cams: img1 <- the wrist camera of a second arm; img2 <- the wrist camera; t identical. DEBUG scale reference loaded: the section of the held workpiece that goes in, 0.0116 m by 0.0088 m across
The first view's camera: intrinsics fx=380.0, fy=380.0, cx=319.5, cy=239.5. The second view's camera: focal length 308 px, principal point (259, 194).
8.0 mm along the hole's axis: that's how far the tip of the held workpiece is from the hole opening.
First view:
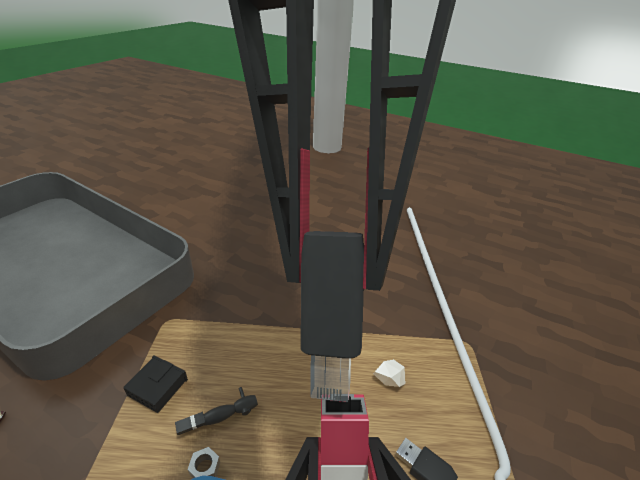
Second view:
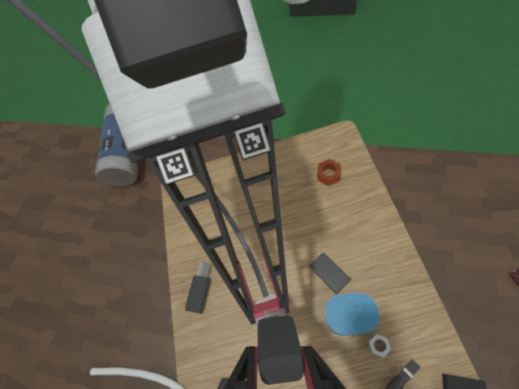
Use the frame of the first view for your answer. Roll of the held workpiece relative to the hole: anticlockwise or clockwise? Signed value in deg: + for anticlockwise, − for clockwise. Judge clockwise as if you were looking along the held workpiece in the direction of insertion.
-10
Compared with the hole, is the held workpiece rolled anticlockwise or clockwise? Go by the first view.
Clockwise
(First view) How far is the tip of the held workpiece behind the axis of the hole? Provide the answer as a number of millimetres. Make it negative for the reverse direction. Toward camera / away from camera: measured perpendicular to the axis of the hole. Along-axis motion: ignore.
-7
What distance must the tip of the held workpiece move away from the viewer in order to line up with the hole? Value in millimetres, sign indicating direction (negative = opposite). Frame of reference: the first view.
+7
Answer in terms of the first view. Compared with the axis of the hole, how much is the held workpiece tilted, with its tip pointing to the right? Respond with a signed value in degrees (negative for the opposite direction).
-1
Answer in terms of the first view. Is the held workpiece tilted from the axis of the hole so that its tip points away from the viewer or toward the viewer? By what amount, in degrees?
Toward, 1°
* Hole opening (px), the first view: (343, 405)
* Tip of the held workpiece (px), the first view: (330, 394)
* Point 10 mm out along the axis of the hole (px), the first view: (343, 378)
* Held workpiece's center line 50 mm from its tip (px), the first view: (333, 236)
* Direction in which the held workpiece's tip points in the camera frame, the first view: [-0.02, 0.99, 0.14]
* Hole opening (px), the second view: (269, 322)
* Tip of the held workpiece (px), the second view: (274, 315)
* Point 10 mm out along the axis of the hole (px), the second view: (270, 330)
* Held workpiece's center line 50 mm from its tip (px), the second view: (281, 368)
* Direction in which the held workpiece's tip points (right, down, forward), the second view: [0.00, -0.02, 1.00]
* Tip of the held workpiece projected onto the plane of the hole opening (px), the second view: (274, 309)
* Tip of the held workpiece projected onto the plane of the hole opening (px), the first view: (330, 417)
